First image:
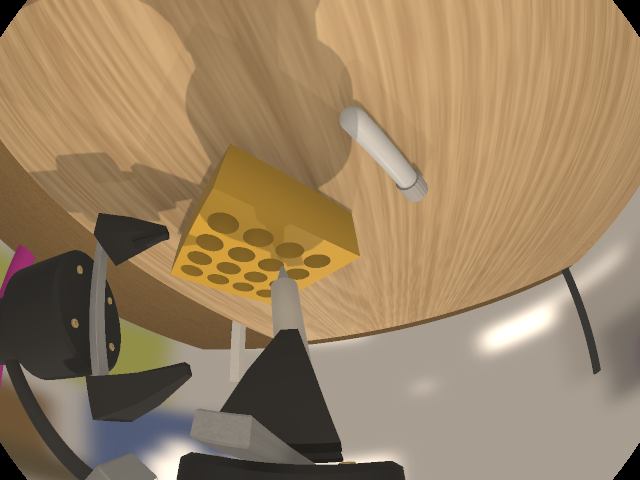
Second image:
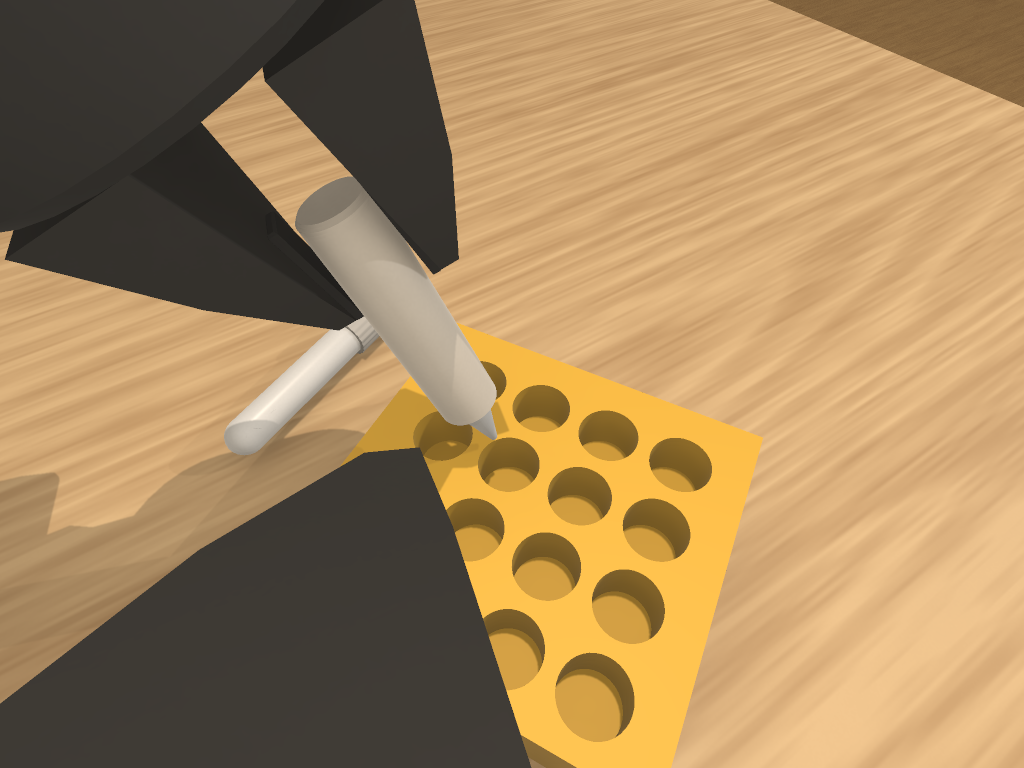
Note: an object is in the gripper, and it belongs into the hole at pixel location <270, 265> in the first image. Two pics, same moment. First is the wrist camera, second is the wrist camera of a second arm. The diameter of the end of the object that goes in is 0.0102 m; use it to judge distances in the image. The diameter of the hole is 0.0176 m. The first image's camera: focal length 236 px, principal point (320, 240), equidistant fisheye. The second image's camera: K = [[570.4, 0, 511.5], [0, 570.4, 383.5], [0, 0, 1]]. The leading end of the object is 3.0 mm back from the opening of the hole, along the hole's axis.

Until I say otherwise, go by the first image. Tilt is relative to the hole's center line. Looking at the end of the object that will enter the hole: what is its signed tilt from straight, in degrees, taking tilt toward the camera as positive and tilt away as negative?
-20°

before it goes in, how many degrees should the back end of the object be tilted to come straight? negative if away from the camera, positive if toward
-20°

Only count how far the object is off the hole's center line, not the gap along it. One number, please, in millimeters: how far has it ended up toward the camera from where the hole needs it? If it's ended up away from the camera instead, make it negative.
+4 mm

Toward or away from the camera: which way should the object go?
Away from the camera

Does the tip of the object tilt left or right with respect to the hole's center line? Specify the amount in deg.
Left, 4 deg

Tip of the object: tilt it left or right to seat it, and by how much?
Right by 4°
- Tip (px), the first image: (282, 267)
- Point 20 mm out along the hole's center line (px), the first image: (269, 293)
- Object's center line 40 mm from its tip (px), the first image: (287, 316)
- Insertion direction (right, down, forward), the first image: [-0.07, -0.81, 0.58]
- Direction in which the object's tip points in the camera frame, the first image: [-0.18, -0.56, 0.80]
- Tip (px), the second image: (494, 436)
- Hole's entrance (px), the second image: (508, 463)
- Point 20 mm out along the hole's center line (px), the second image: (508, 425)
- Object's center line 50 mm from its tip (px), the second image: (411, 318)
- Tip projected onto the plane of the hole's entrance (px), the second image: (494, 442)
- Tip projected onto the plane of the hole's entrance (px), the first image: (282, 263)
